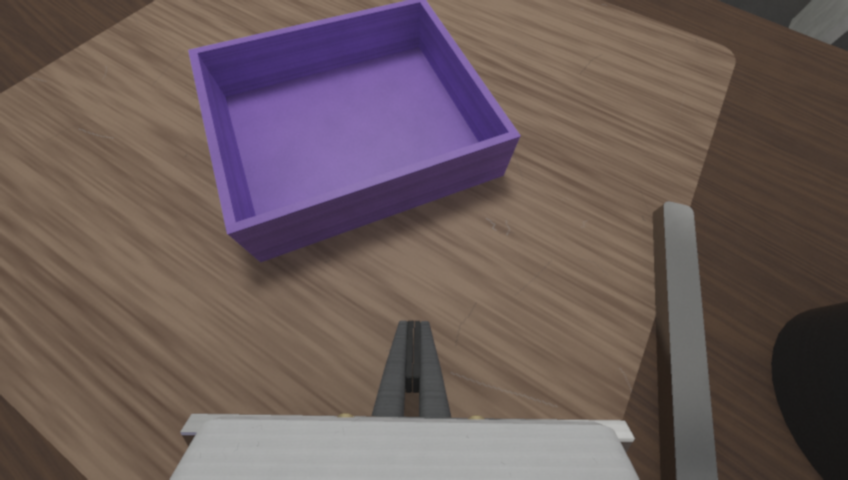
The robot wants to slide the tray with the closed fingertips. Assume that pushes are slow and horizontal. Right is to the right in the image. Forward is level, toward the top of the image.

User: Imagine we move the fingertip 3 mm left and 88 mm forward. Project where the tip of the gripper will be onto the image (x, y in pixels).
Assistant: (410, 157)

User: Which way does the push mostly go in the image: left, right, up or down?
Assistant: up

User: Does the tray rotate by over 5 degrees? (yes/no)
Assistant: yes
